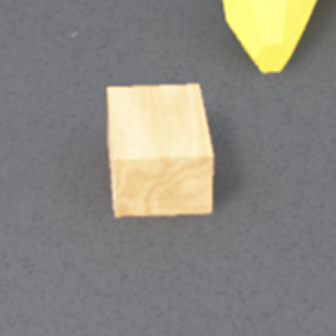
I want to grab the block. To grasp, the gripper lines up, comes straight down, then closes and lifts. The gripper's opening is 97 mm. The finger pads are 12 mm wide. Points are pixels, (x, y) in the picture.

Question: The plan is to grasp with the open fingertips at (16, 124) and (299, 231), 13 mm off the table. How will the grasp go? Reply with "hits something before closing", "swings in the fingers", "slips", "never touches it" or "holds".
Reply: slips
